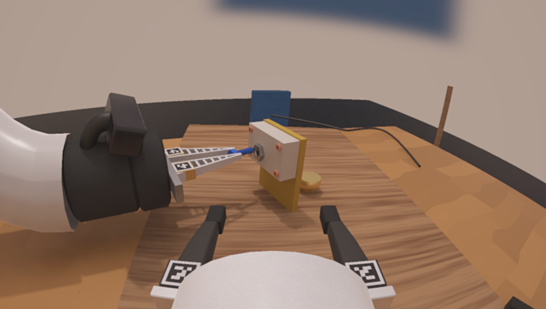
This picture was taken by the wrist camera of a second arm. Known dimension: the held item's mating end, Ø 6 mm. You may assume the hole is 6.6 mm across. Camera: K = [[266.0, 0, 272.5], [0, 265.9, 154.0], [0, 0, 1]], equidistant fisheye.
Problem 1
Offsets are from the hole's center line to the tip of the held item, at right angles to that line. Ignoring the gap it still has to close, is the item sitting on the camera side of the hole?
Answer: No
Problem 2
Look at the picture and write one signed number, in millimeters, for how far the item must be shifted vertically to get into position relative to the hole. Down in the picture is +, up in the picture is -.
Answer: +3 mm
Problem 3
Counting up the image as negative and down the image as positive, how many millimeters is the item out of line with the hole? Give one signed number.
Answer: -3 mm
